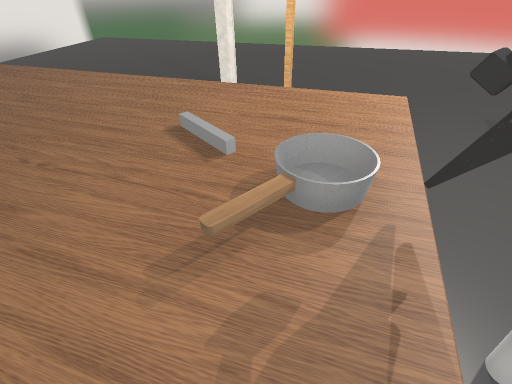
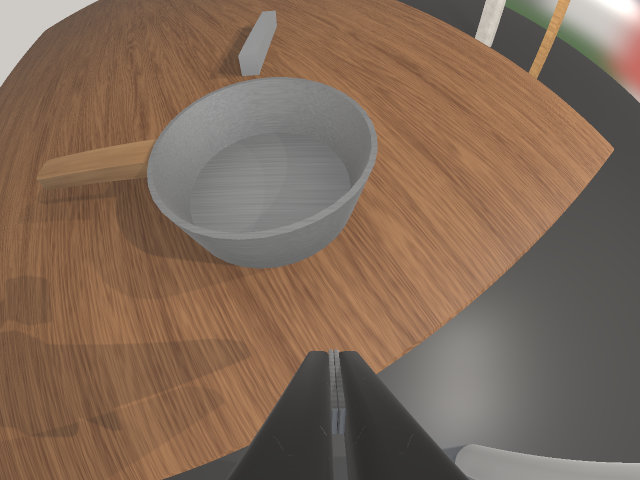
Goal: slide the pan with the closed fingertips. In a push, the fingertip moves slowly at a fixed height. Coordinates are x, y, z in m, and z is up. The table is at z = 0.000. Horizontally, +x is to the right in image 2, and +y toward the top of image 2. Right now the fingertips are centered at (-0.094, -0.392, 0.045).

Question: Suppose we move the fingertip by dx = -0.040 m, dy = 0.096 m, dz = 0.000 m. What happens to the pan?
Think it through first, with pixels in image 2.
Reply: The push goes from (332, 359) to (255, 171).
In image 2, it goes mostly up.
The center of mass is at (250, 172). Projected to the push's height, it's at (243, 142).
The push's line passes through the center of mass.
Pushing up, through the center of mass, slides it with almost no turn.
Answer: It slides along with almost no turn.

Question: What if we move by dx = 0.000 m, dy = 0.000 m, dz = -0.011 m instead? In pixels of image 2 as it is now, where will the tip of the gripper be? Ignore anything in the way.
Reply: (331, 362)

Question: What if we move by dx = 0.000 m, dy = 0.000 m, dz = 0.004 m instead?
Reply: (333, 358)

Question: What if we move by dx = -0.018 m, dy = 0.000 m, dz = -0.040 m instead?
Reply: (295, 368)

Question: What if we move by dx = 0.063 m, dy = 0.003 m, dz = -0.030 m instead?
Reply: (451, 353)
